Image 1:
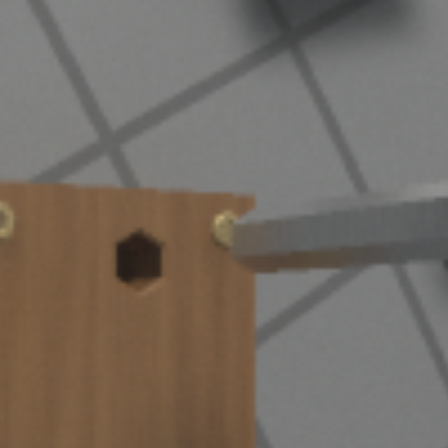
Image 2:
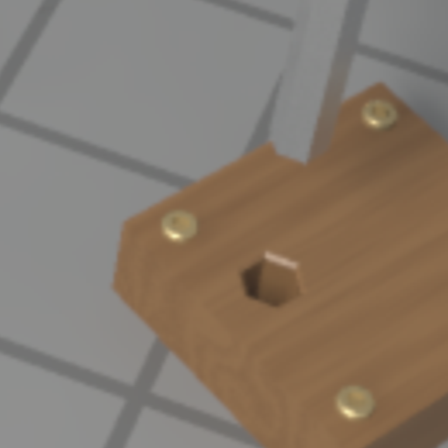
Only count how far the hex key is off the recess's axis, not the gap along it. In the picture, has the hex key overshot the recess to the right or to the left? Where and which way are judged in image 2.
It has overshot to the left.
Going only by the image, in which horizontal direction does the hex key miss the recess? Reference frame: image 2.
Leftward
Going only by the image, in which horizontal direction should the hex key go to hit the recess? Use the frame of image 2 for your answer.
Rightward
